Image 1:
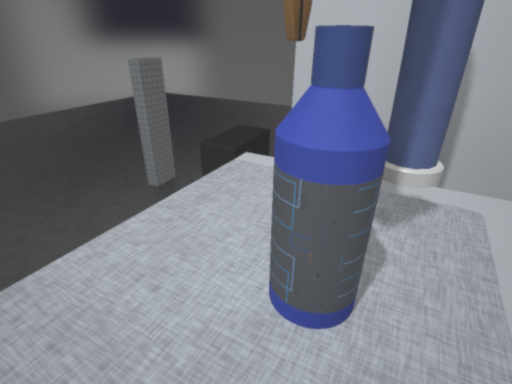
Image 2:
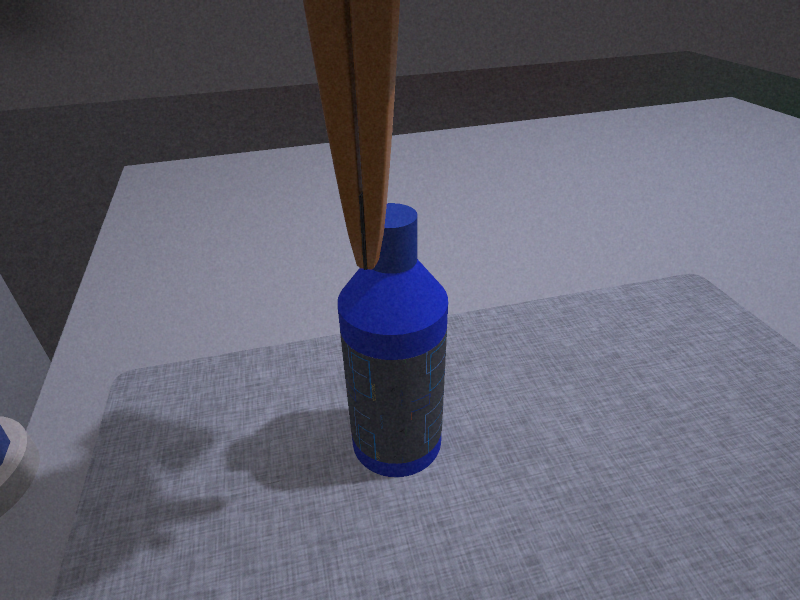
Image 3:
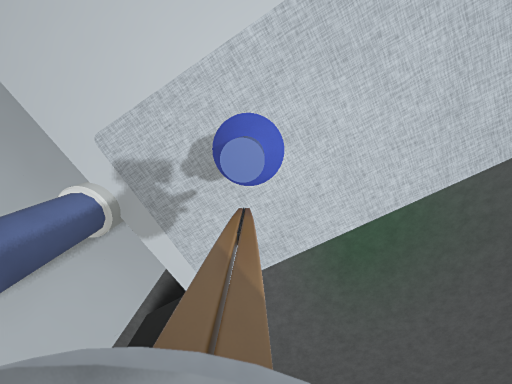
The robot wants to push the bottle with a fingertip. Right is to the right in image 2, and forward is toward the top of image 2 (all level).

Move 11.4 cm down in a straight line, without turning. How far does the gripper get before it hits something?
About 11.0 cm
